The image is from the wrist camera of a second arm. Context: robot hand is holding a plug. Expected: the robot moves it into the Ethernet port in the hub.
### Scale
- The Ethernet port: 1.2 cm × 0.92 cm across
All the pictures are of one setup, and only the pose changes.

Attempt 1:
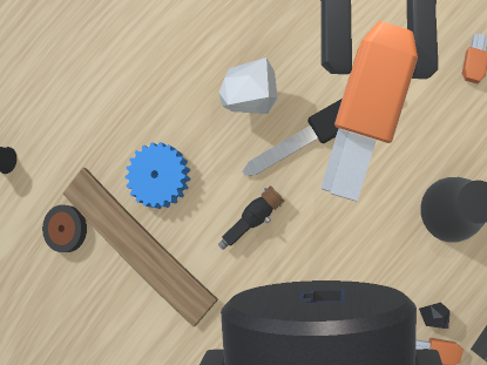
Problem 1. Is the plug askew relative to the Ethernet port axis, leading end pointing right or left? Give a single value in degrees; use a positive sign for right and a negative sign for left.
-18

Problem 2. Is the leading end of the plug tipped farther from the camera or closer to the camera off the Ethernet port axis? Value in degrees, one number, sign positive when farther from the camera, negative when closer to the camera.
7

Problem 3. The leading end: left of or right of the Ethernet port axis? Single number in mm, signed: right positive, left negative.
4
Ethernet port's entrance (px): [326, 295]

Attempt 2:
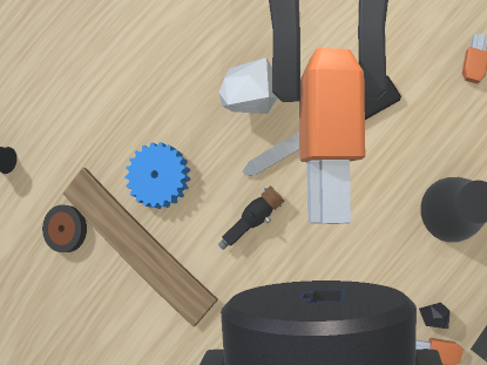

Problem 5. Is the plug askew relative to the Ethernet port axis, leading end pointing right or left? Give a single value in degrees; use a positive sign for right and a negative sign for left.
0

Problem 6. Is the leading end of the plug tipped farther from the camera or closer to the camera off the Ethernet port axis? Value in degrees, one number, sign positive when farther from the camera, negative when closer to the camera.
0

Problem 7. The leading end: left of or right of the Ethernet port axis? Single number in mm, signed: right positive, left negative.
2
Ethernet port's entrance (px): [326, 295]

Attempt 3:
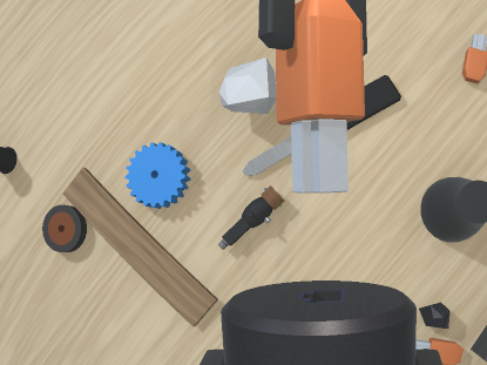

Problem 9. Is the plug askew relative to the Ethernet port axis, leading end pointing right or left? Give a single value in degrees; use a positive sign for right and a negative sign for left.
1

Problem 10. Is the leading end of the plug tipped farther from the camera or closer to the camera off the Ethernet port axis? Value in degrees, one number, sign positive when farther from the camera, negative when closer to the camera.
2

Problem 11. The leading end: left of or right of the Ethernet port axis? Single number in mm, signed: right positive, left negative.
-1
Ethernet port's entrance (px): [326, 295]

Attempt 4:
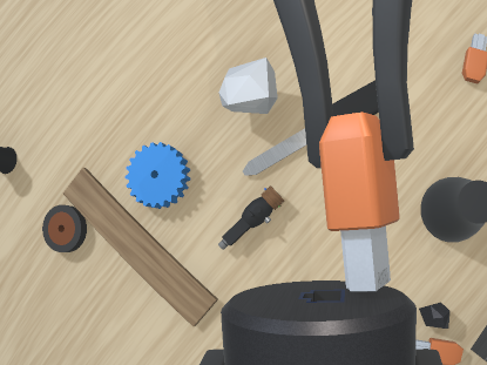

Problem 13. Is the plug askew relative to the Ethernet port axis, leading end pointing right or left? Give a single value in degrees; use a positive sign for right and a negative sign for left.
5

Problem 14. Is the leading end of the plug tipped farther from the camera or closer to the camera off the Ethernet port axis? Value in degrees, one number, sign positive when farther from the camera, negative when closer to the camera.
0

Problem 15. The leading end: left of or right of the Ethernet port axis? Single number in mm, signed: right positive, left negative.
11
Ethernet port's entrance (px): [326, 295]

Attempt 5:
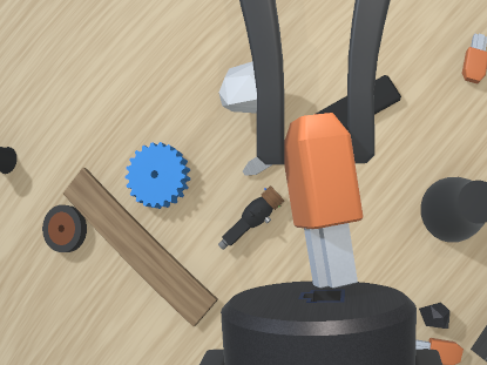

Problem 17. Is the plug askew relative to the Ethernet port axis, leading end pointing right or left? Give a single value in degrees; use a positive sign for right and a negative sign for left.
8

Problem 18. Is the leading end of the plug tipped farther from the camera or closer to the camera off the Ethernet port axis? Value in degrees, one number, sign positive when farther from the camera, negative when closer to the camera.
0

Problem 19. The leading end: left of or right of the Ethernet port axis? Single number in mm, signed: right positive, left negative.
3
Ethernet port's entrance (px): [326, 295]

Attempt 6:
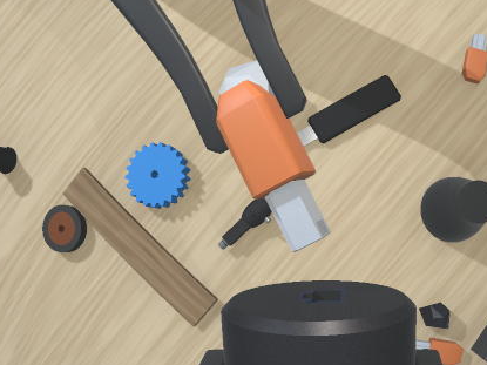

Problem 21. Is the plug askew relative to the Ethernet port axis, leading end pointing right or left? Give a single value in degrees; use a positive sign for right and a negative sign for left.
26

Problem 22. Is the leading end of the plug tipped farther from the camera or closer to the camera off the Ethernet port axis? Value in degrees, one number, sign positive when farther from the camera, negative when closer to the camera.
-4

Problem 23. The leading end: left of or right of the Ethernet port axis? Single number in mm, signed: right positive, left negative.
-3
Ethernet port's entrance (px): [326, 295]

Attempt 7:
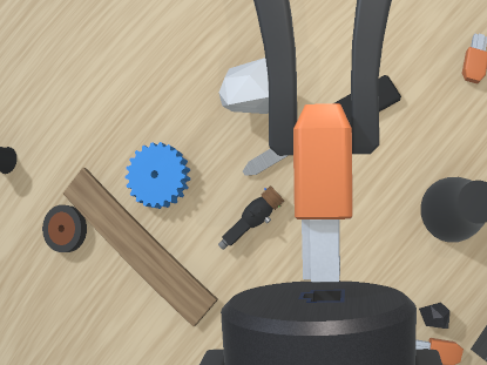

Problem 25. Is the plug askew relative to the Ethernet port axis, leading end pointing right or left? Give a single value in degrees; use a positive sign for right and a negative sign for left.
0

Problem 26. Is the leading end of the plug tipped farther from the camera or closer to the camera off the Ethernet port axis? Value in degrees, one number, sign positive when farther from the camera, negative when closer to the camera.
0

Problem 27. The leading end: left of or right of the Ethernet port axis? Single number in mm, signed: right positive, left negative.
0
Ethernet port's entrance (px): [326, 295]

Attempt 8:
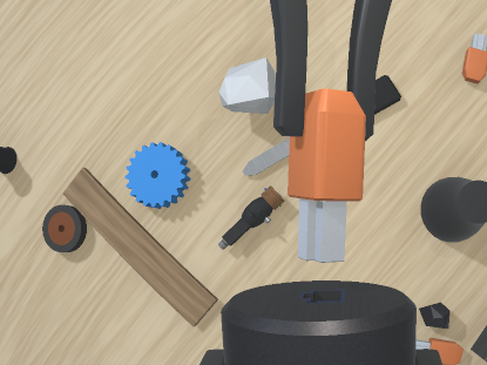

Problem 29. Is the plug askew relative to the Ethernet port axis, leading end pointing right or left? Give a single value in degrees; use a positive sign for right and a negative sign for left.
-3

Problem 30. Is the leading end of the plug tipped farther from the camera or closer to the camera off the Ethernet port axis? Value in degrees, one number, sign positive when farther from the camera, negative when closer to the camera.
1

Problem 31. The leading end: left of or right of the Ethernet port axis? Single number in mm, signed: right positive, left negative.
-1
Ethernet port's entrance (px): [326, 295]
